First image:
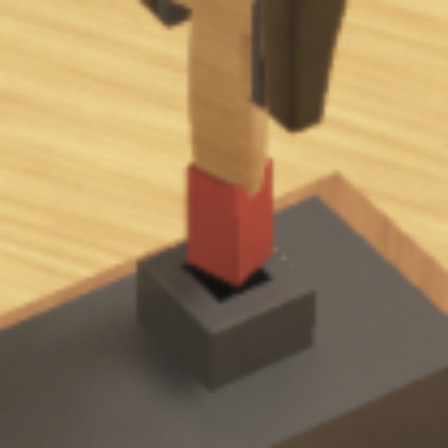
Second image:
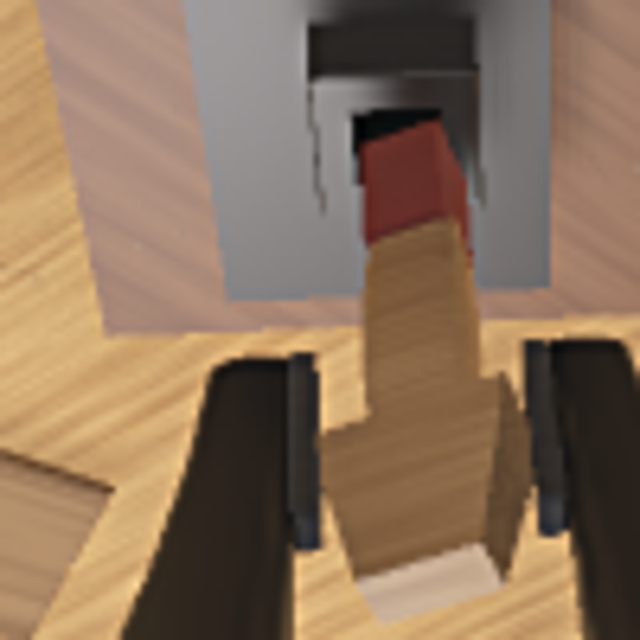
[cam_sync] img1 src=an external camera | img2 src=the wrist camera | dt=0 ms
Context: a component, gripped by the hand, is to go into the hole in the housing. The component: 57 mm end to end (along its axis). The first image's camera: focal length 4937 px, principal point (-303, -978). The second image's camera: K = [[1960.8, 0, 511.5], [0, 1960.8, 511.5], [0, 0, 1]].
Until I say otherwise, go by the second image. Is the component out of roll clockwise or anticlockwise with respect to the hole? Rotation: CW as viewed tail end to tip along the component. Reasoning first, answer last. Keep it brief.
Across its tip, its midline runs from (377, 176) to (452, 149)
Matched to the hole, that would run from (374, 164) to (455, 161)
So it's rolled about 20° anticlockwise
Final answer: anticlockwise
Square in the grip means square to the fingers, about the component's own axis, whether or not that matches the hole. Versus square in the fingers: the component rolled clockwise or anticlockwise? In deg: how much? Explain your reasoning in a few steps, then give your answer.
Across its tip, its midline runs from (377, 176) to (452, 149)
Square in the fingers, that would run from (374, 165) to (455, 161)
So it's rolled about 19° anticlockwise
Final answer: 19 degrees anticlockwise
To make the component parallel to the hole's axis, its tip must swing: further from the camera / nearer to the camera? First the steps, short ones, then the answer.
Tip at (414, 163)
50 mm back along its center line: (427, 519)
If it were straight, that would be at (424, 537)
The difference has a component of 18.1 px nearer to the camera
At about 8.99 px/mm, that's 18.1 / 8.99 = 2.0 mm
Its tail end leans asin(2.0 / 50) = 2° that way, so its tip points further from the camera
Final answer: nearer
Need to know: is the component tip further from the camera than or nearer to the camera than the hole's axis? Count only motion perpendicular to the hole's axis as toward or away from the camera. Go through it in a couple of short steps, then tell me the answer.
The second image: tip at (414, 163), hole at (397, 146)
The first image: tip at (230, 258), hole at (226, 272)
Let g be the gap along the axis, d the offset away from the second image's camera, and s the offset to the right in the second image
s ≈ 1.6 mm
In the second image it looks 1.5 mm out along the axis: 0.57 g + 0.82 d - 0.01 s = 1.5
In the first image it looks 0.4 mm across the axis (right is positive): 0.81 d - 0.58 s = 0.4
Solving: g = 0.3 mm, d = 1.6 mm
Final answer: further
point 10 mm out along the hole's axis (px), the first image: (228, 209)
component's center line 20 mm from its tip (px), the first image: (229, 133)
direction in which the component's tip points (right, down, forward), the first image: [0.06, 0.89, 0.45]
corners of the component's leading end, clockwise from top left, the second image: (361, 144), (436, 117), (467, 181), (393, 207)
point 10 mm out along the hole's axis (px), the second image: (398, 209)
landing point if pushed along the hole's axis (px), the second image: (414, 160)
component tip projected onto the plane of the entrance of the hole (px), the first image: (230, 260)
